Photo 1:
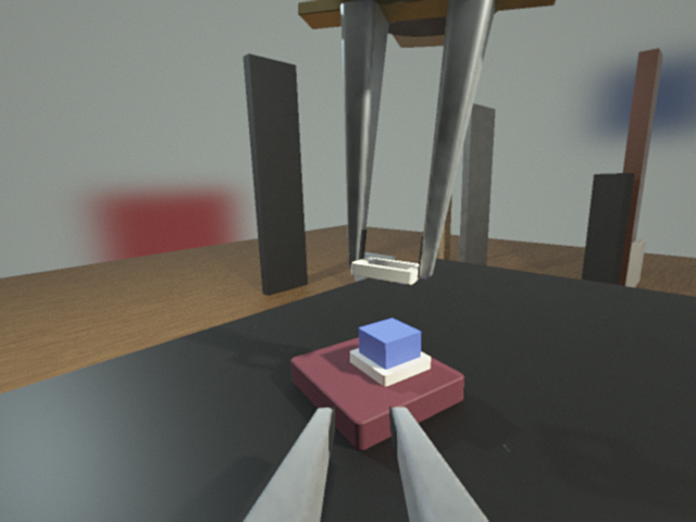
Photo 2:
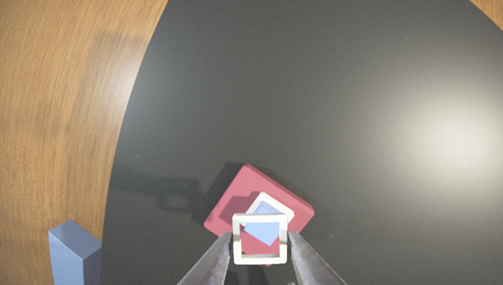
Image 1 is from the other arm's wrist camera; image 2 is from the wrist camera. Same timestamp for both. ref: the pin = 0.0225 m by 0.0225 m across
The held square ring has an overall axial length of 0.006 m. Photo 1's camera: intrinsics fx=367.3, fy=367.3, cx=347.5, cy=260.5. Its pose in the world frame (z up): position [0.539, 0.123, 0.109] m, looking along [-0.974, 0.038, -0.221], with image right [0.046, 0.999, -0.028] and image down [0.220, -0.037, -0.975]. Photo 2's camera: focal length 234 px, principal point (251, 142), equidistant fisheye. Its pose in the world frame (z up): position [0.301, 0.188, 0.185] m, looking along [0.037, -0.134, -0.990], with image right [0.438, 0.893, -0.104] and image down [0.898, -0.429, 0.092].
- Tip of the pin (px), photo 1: (389, 329)
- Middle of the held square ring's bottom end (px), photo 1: (388, 275)
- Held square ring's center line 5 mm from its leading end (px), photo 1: (389, 265)
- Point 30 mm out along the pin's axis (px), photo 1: (389, 272)
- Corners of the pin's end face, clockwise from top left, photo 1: (358, 327), (392, 318), (421, 331), (385, 343)
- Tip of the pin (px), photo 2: (265, 227)
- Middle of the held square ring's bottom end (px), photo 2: (260, 237)
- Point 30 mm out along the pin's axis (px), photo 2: (263, 248)
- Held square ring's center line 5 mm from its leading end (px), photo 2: (260, 240)
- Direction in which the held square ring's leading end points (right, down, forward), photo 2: [0.02, 0.03, 1.00]
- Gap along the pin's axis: 26.8 mm
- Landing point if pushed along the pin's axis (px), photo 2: (262, 219)
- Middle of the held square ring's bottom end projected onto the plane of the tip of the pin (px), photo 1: (388, 324)
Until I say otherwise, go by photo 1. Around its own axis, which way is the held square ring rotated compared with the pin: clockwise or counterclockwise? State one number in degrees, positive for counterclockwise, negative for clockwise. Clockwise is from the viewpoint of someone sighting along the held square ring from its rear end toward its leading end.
35
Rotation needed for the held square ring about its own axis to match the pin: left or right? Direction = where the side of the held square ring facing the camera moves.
Left
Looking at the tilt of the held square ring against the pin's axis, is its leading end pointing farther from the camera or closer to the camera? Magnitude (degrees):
Closer, 5°
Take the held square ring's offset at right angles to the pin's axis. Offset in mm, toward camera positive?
-6.6 mm
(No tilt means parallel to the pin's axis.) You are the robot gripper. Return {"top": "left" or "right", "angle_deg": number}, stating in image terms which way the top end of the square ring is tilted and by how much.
{"top": "right", "angle_deg": 7}
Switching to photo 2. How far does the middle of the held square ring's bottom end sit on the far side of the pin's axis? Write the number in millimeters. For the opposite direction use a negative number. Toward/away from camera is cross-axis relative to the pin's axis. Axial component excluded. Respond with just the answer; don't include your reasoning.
-5.9
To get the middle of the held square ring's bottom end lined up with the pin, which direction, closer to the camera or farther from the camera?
Farther
